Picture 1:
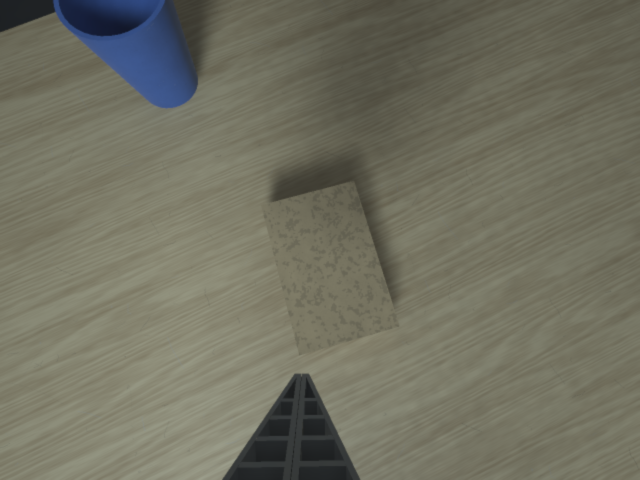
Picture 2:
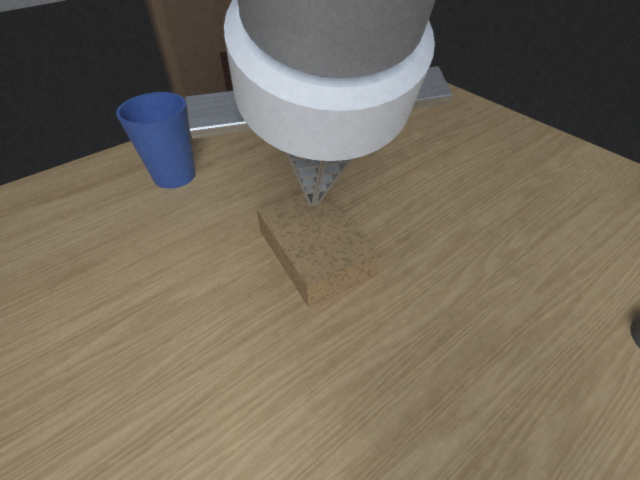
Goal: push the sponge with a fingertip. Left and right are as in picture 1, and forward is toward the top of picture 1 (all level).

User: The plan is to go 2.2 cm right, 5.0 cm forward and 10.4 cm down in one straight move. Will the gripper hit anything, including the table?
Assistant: Yes
